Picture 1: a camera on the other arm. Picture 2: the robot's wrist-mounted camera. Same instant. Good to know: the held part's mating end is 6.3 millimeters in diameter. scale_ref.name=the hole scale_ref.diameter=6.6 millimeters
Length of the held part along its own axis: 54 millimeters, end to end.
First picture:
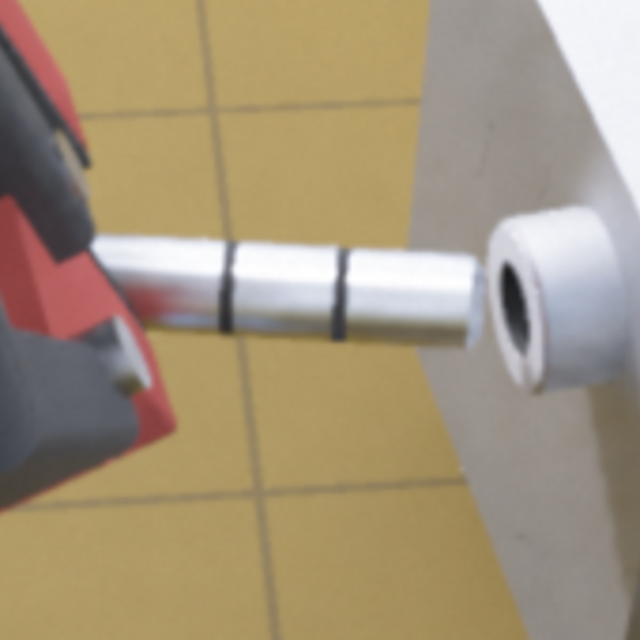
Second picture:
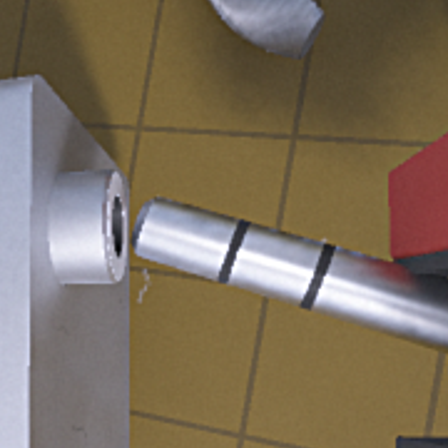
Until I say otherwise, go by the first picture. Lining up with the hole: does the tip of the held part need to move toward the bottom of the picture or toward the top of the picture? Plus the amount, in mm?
Down, 0.7 mm

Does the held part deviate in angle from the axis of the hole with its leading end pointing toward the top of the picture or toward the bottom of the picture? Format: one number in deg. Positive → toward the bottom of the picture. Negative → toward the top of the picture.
14

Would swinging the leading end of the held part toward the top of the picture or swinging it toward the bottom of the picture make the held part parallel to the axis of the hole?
Up

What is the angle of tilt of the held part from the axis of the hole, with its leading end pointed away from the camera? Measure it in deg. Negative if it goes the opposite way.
-15

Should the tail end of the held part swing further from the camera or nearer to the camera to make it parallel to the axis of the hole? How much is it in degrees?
Nearer, 15 deg

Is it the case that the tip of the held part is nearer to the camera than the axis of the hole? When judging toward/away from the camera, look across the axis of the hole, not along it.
Yes

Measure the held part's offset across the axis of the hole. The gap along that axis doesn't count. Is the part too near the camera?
Yes
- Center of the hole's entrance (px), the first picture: [515, 308]
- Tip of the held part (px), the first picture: [483, 303]
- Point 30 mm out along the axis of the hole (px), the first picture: [79, 389]
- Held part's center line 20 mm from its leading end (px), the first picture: [186, 286]
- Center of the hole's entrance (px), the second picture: [117, 226]
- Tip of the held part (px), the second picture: [138, 223]
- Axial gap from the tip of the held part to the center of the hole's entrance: 2.3 mm
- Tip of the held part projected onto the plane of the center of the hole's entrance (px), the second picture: [115, 224]
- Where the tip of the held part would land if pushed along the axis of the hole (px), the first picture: [516, 297]

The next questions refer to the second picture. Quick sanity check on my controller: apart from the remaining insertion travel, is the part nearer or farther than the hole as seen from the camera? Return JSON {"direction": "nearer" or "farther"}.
{"direction": "nearer"}

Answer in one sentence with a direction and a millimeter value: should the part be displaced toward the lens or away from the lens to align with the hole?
It should be displaced 1.1 mm away from the lens.
